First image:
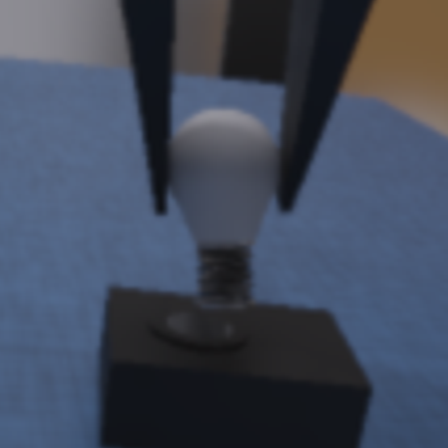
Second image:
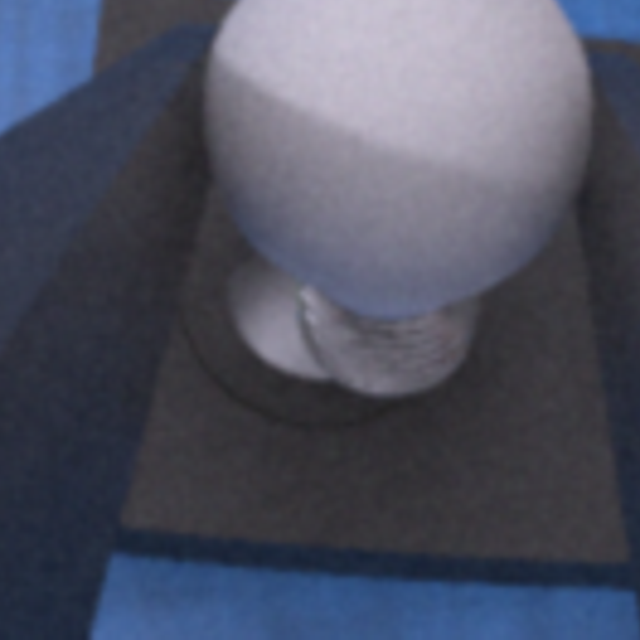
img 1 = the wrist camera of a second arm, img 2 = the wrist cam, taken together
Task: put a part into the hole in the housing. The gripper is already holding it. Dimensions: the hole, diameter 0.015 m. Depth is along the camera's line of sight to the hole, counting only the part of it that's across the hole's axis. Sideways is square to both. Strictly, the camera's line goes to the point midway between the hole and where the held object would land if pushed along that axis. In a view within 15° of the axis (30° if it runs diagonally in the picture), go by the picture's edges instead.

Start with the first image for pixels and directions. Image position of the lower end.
(225, 304)

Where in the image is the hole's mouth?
(199, 325)

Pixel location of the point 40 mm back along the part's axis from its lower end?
(221, 121)

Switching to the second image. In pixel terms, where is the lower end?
(386, 320)

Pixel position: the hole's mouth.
(319, 289)

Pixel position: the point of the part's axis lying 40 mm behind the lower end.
(403, 27)

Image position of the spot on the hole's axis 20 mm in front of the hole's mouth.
(356, 223)

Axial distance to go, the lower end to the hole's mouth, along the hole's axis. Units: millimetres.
7.1 mm

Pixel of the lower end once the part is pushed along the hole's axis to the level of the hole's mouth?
(371, 340)

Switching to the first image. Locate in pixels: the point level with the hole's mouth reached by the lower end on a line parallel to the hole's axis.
(220, 334)

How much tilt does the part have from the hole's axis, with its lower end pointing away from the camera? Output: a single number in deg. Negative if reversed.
-12

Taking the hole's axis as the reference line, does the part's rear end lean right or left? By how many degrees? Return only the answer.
Left, 10 degrees

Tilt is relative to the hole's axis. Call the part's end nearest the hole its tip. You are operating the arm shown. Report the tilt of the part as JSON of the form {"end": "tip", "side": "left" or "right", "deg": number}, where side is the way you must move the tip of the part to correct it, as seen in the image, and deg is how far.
{"end": "tip", "side": "left", "deg": 10}

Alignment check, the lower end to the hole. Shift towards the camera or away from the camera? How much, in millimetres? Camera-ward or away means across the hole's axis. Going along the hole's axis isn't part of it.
Away, 3.2 mm

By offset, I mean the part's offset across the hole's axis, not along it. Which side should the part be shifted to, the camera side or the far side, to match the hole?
The far side, 3.2 mm.
